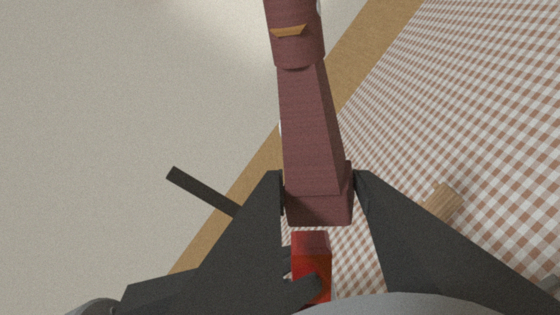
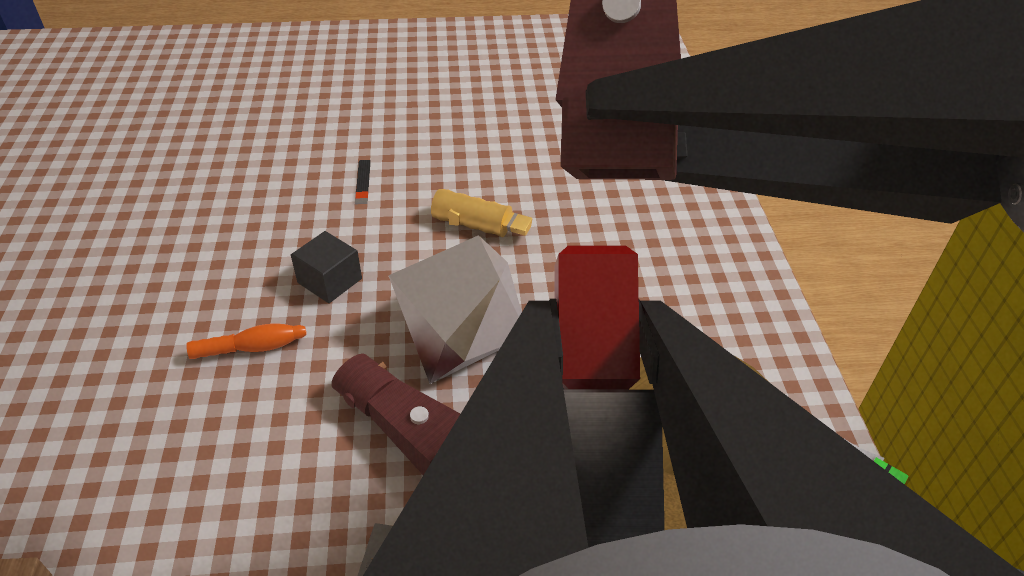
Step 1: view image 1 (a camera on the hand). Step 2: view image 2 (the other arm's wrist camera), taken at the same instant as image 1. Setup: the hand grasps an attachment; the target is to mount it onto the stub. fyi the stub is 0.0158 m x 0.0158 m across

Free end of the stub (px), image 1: x=310, y=238
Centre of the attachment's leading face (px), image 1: x=322, y=208
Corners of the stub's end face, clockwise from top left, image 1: x=295, y=230, x=323, y=229, x=326, y=246, x=296, y=247
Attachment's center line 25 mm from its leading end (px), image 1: x=313, y=149
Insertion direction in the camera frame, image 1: [0.02, 0.91, 0.41]
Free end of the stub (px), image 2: x=594, y=250
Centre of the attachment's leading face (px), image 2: x=620, y=173
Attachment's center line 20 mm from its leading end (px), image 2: x=623, y=80
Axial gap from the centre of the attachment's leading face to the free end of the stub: 17.6 mm
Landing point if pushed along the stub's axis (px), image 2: x=621, y=253
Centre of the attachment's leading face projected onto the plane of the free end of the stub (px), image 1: x=321, y=247
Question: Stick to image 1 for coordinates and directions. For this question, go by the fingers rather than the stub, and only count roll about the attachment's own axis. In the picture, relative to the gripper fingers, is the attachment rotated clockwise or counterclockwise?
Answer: It's rotated clockwise.
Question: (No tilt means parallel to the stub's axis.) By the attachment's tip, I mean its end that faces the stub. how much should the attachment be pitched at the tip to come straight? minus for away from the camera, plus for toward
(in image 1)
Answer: +2.6°
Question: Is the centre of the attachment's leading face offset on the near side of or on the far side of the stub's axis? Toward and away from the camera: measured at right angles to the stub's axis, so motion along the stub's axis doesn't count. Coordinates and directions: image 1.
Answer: Near side
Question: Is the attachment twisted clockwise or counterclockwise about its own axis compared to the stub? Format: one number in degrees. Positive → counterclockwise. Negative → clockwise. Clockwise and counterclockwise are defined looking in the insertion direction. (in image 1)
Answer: -13.0
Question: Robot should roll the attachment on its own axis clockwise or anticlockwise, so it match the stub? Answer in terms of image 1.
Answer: anticlockwise
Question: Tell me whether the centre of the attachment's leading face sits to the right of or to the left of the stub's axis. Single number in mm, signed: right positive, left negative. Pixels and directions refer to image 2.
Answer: 5.8
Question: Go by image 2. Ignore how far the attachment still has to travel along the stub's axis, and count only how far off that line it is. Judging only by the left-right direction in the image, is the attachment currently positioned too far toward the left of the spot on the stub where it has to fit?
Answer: No
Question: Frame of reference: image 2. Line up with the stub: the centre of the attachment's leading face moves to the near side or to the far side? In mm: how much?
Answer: Near side, 4.6 mm
